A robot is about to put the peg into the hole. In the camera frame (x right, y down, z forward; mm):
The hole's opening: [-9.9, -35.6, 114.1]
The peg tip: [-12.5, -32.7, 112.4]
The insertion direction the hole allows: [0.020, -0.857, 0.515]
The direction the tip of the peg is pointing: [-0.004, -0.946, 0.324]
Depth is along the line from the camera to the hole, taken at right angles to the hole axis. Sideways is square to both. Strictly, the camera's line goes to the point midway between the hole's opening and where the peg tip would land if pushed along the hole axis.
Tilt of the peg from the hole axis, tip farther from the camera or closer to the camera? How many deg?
12 deg closer
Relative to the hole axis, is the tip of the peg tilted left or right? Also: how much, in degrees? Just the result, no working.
3 deg left
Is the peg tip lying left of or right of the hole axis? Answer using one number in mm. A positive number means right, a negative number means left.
-2.5
